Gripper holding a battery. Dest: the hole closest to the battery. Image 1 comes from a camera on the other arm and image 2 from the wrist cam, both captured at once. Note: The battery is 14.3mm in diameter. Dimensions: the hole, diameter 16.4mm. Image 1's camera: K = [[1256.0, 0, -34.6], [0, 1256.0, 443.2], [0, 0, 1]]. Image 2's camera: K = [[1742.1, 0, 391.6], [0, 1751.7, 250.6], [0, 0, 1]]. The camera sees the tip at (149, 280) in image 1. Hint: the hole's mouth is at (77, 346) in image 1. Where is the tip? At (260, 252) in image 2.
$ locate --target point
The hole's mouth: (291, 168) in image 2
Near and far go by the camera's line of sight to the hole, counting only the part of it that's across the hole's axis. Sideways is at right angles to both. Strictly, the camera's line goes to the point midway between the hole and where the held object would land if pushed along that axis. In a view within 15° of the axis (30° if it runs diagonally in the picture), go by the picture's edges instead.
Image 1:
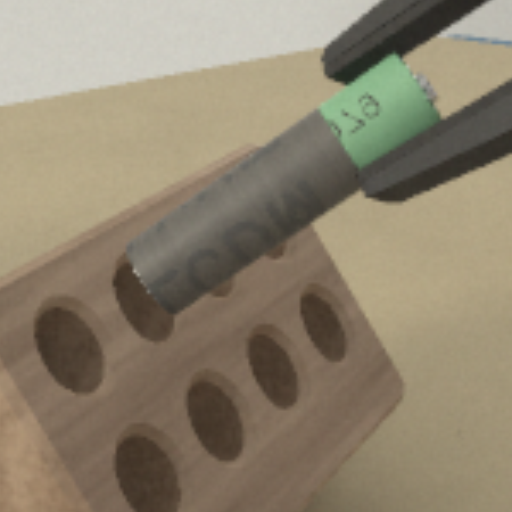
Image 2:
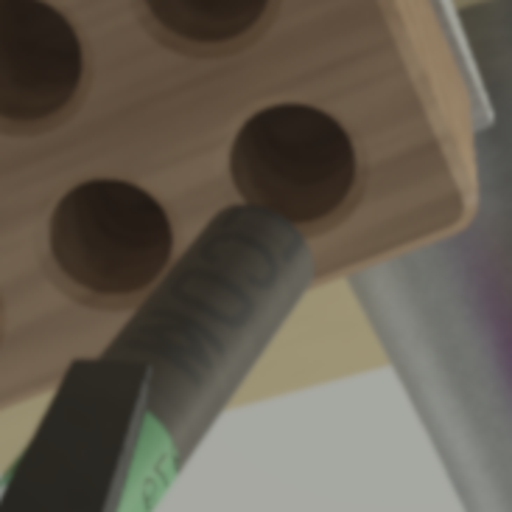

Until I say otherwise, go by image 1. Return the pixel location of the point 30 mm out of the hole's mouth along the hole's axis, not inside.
(208, 271)
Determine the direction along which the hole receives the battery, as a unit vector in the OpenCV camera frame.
[-0.62, 0.34, 0.71]
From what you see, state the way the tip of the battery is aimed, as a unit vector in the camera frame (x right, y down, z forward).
[-0.77, 0.52, 0.38]
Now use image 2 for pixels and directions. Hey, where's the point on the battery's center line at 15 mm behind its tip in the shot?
(206, 324)
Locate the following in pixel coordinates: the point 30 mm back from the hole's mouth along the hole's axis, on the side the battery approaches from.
(273, 257)
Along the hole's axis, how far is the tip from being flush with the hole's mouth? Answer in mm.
16.8 mm
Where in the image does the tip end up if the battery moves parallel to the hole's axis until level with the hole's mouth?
(271, 203)
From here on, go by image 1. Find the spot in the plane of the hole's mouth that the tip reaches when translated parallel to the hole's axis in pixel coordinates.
(80, 321)
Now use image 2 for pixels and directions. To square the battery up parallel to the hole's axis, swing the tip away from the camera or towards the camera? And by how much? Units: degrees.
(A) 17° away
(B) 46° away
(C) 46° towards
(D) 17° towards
A
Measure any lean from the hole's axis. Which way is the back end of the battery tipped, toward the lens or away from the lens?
Away from the lens
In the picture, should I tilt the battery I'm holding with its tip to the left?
Yes
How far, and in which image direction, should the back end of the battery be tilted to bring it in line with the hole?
16° to the right
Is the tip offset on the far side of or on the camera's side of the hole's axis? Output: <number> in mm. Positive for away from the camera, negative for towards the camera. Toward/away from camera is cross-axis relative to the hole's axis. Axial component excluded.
5.3
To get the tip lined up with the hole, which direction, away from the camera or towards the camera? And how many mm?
5.3 mm towards
